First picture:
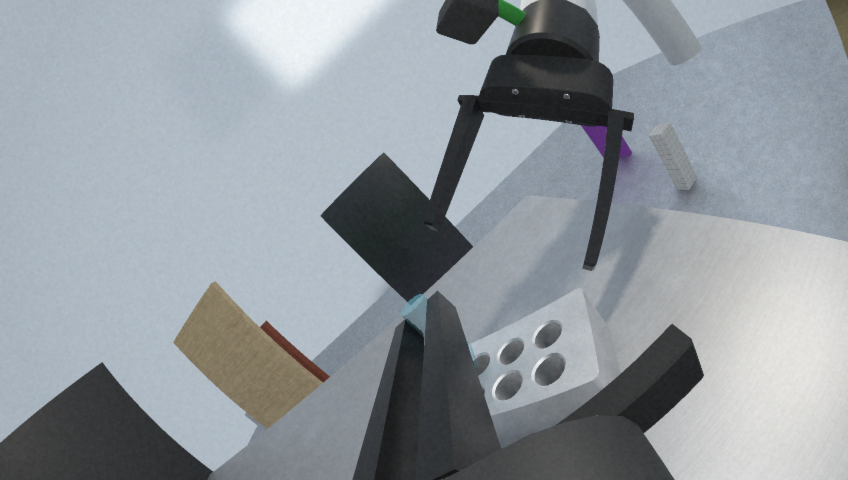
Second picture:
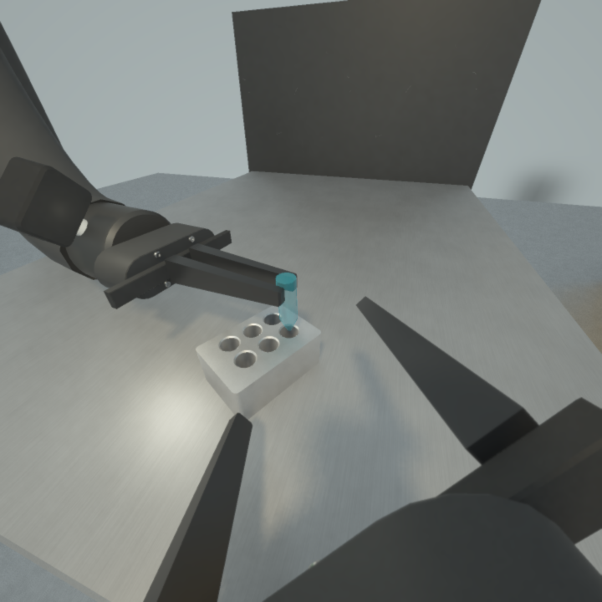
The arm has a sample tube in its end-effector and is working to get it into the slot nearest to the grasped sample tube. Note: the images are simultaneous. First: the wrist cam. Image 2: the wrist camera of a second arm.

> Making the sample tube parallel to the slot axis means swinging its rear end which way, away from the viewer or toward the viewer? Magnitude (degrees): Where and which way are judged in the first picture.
1° away
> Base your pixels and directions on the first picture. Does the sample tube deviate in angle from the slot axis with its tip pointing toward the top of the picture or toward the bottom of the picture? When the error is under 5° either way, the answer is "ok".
ok
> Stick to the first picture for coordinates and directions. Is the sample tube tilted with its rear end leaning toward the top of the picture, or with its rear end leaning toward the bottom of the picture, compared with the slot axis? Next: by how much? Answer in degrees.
3° up
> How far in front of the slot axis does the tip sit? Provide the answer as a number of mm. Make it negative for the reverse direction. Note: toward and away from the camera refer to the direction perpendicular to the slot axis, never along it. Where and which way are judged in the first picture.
-0.1
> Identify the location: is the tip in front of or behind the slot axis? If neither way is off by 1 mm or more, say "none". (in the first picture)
none
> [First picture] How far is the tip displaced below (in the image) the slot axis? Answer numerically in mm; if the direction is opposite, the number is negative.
+1.7
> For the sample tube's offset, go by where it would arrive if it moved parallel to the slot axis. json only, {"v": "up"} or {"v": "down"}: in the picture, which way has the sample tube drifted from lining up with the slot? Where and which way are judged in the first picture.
{"v": "down"}
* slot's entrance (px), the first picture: (477,364)
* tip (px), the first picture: (474,367)
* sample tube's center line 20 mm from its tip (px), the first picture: (450,343)
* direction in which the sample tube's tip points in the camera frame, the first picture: [0.65, 0.74, 0.19]
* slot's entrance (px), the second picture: (289,330)
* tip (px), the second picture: (289,329)
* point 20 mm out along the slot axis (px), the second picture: (288,310)
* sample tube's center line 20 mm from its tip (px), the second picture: (288,309)
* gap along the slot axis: 0.2 mm
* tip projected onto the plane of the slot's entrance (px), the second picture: (289,329)
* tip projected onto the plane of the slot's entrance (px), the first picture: (475,367)
